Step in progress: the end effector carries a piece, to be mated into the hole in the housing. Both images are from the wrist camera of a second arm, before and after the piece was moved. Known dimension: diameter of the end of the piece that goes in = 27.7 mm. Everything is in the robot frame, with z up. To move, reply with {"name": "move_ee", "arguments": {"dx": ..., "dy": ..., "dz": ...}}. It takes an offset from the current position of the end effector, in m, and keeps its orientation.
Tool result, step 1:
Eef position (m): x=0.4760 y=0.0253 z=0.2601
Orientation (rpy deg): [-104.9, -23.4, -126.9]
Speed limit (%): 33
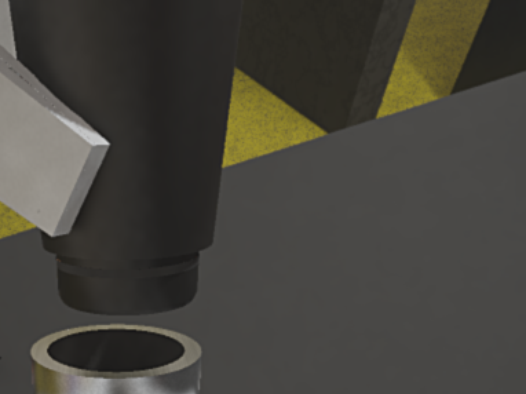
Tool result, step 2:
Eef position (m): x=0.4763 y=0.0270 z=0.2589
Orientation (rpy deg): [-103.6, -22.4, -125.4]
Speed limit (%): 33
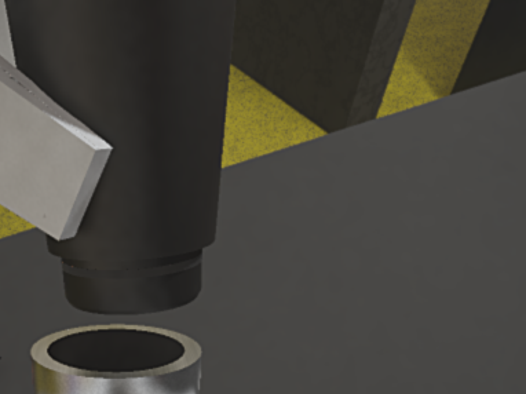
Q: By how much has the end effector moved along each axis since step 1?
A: x=0.0003 y=0.0017 z=-0.0012
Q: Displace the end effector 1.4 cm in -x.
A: {"name": "move_ee", "arguments": {"dx": -0.0140, "dy": 0.0000, "dz": 0.0000}}
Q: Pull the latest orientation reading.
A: [-103.6, -22.4, -125.4]
